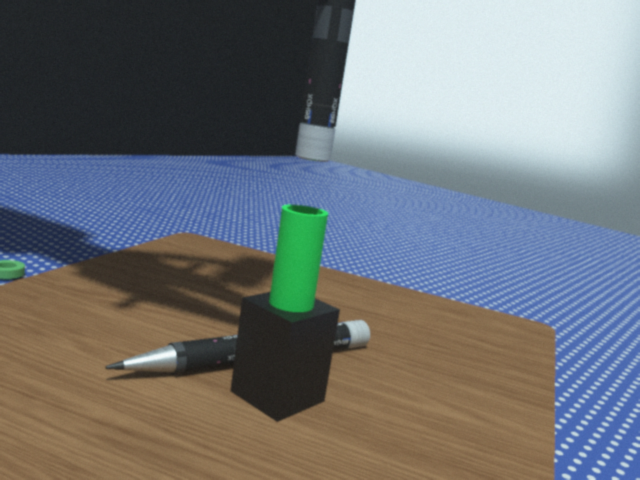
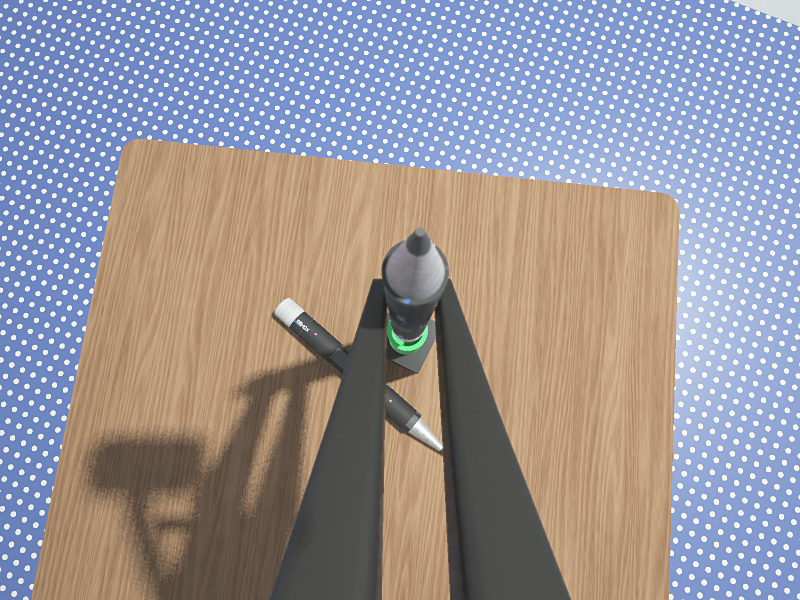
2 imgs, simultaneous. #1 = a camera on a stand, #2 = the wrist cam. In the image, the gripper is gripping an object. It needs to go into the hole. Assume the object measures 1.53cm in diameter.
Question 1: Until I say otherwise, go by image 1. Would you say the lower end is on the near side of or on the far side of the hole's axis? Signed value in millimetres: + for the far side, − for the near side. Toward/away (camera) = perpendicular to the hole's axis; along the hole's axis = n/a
-0.1
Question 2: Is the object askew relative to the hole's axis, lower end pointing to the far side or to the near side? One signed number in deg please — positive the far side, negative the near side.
0
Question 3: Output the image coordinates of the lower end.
[312, 159]
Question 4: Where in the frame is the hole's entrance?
[305, 210]
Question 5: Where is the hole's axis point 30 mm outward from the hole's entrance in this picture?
[315, 141]
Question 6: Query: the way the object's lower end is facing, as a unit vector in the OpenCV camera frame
[-0.15, 0.96, 0.24]
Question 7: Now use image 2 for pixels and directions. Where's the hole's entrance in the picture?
[407, 330]
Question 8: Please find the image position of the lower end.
[408, 325]
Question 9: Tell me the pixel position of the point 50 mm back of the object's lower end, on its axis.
[410, 311]
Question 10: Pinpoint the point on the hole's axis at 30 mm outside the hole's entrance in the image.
[408, 324]
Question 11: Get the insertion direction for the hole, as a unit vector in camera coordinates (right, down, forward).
[0.00, 0.15, 0.99]
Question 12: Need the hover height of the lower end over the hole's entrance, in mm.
22.7 mm
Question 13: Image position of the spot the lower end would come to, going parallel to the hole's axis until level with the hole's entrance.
[407, 330]
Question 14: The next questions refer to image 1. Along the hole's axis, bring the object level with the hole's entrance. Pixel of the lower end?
[305, 210]
